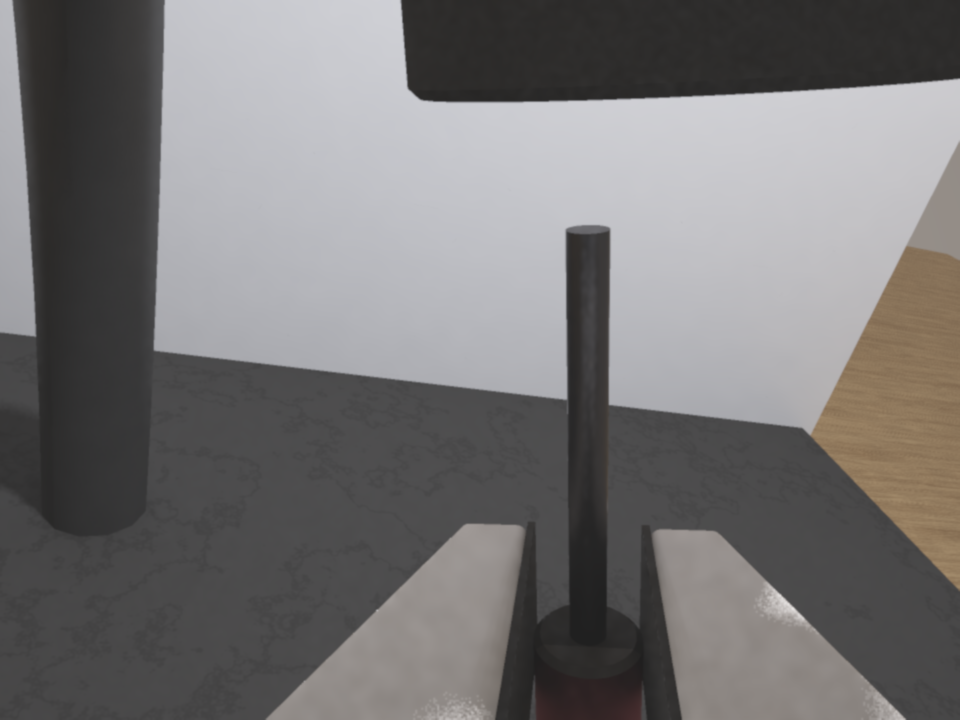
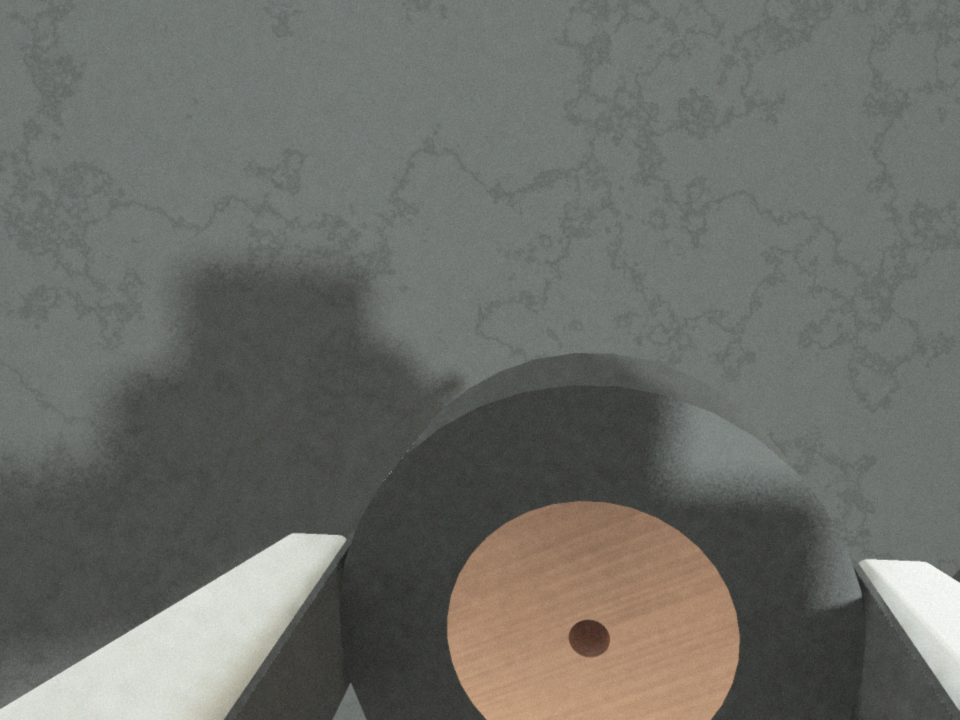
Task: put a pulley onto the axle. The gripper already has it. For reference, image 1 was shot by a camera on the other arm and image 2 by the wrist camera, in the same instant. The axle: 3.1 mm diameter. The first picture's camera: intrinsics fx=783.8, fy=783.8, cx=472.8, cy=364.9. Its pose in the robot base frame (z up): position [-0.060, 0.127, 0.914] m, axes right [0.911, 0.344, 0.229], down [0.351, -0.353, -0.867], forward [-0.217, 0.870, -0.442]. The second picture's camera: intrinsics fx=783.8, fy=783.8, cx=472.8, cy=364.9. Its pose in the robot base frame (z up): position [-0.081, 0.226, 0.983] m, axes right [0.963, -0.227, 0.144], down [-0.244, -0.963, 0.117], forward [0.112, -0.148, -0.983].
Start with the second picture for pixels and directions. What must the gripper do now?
Move the pulley 1.6 mm left and 13.1 mm away from the camera. Then guide it straight on.
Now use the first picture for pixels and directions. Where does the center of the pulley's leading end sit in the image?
[681, 84]
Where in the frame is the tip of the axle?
[587, 229]
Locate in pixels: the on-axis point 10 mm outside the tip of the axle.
[587, 76]
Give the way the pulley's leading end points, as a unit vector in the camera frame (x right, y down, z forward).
[0.05, 0.93, 0.36]
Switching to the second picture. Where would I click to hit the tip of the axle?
[572, 630]
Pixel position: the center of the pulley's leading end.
[590, 558]
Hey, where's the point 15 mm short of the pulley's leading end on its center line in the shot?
[589, 635]
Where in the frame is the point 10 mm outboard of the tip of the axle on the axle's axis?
[569, 680]
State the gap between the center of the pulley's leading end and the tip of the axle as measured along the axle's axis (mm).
8.9 mm
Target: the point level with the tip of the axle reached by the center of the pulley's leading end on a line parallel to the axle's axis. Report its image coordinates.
[590, 524]
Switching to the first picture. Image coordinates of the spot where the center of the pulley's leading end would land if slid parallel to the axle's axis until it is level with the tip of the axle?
[677, 199]
